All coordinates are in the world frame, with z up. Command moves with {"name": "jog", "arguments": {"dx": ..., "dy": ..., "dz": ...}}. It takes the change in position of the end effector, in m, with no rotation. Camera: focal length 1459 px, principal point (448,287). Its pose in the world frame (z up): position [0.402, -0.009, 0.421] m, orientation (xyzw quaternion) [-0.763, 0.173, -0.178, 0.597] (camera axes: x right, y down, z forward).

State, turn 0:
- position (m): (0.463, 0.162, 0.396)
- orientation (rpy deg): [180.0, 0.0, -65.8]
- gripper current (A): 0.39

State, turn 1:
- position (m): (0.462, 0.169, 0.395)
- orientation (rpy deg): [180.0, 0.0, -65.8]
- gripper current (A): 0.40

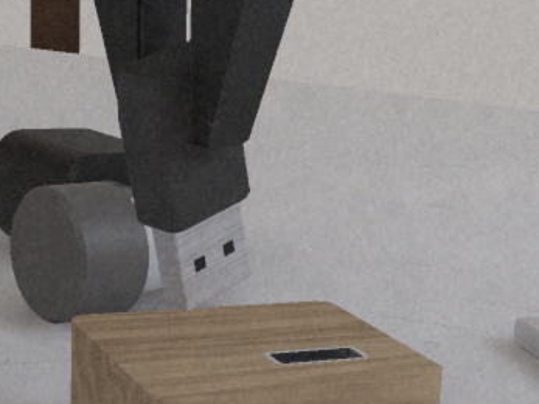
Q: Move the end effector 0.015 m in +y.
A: {"name": "jog", "arguments": {"dx": 0.000, "dy": 0.015, "dz": 0.000}}
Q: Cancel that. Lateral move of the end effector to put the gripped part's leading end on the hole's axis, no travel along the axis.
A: {"name": "jog", "arguments": {"dx": 0.016, "dy": 0.000, "dz": 0.000}}
